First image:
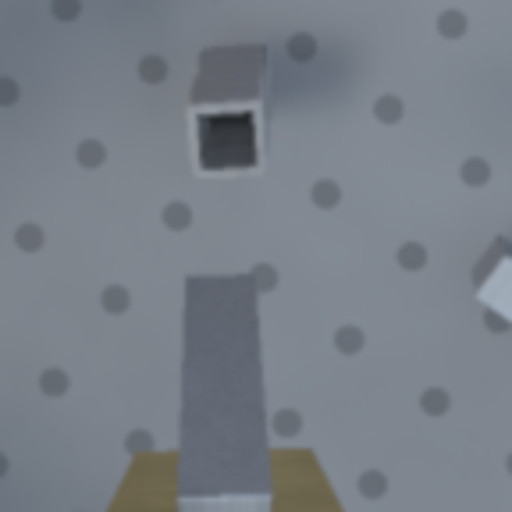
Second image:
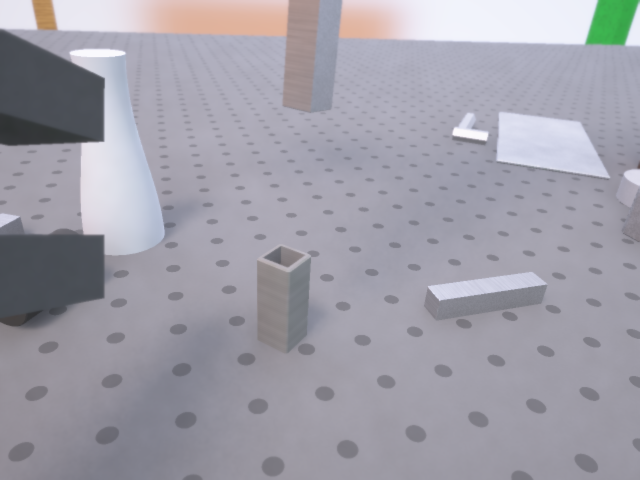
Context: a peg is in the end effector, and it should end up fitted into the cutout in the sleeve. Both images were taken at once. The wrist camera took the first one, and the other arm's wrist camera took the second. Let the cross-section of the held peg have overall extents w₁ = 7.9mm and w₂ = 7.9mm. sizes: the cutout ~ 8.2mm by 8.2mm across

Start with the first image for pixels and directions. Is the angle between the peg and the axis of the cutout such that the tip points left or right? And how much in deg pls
3.8° left

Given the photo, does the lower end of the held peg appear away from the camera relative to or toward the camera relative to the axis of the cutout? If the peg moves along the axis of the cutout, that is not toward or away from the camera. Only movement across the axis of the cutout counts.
away

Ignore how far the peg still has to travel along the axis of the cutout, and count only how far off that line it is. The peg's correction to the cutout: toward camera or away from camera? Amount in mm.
Toward camera, 4 mm.

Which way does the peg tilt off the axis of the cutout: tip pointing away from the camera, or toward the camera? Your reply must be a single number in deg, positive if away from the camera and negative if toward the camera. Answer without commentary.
0.7

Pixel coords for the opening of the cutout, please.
[227, 140]

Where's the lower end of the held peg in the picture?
[220, 308]

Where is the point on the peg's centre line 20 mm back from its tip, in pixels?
[222, 405]

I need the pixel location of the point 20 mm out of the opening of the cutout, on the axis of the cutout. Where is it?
[219, 198]

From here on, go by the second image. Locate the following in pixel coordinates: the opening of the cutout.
[284, 256]

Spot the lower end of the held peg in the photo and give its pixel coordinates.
[307, 108]

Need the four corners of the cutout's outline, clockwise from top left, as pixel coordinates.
[262, 257], [281, 245], [305, 254], [287, 267]

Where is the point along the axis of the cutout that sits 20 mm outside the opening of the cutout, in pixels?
[286, 186]

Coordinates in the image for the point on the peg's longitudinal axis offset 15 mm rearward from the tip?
[312, 36]

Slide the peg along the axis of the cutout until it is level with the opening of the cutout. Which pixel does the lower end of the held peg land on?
[300, 260]

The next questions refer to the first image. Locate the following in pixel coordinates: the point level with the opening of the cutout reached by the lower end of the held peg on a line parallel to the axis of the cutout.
[236, 171]

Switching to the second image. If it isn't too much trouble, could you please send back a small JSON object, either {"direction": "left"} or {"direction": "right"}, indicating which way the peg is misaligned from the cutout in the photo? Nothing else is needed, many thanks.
{"direction": "right"}

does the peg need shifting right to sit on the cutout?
no

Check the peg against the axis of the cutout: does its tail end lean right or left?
right

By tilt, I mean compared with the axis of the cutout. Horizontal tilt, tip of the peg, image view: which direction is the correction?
Right
